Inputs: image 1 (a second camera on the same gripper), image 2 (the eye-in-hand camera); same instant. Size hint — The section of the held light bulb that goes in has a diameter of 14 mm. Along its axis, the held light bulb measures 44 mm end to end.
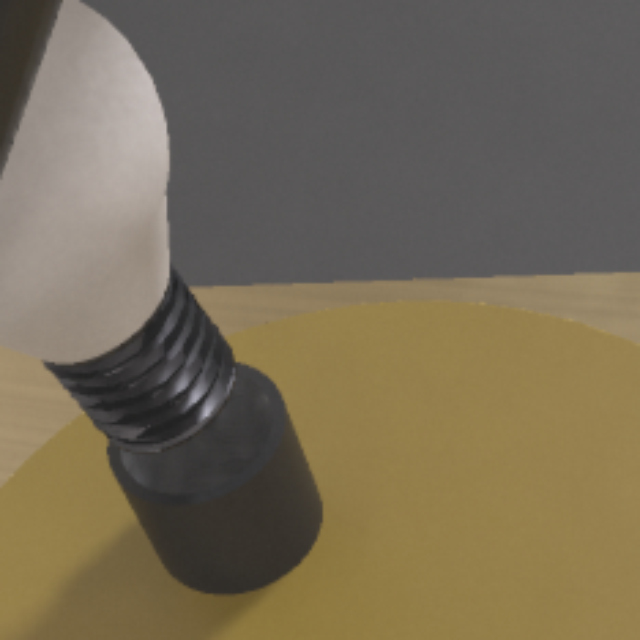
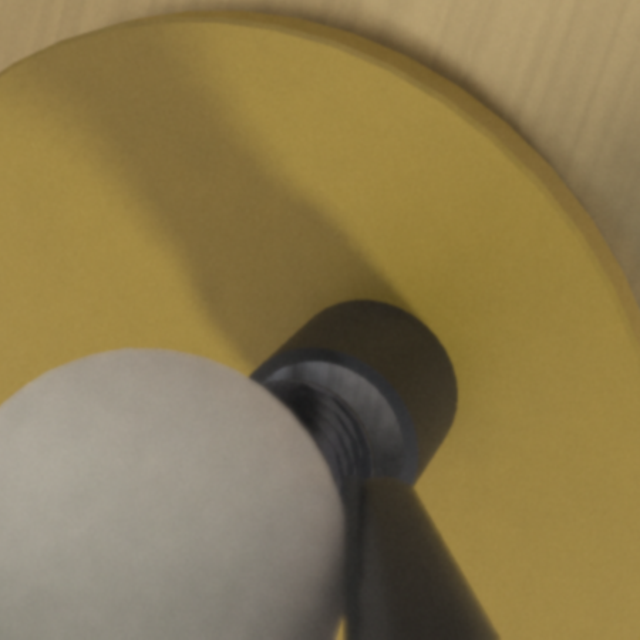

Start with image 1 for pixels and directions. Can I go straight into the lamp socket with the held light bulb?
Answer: Not yet. Tilt the held light bulb's tail end 9° right and 3° toward the camera, pivoting on its leading end. Move the held light bulb 0.07 cm right. Then guide it straight in.
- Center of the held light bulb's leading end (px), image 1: [168, 394]
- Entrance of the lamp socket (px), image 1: [194, 430]
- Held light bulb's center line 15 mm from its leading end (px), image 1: [88, 288]
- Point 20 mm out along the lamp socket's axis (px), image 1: [126, 283]
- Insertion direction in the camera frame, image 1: [0.37, 0.59, 0.72]
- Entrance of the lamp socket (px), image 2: [322, 442]
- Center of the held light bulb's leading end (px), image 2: [297, 459]
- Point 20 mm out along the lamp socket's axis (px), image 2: [240, 538]
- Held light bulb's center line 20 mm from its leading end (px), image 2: [204, 519]
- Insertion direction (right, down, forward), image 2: [0.36, -0.15, 0.92]
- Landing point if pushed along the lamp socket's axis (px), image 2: [319, 434]
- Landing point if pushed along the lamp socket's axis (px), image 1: [187, 433]

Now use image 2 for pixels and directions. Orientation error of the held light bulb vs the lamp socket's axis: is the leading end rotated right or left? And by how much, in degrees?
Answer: Right, 1°

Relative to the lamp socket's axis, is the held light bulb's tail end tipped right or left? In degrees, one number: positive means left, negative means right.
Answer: 1

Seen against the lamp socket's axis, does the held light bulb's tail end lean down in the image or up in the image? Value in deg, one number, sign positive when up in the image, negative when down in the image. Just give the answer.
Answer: 9

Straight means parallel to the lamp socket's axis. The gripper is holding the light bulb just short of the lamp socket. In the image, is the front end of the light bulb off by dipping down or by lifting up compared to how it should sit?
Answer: down
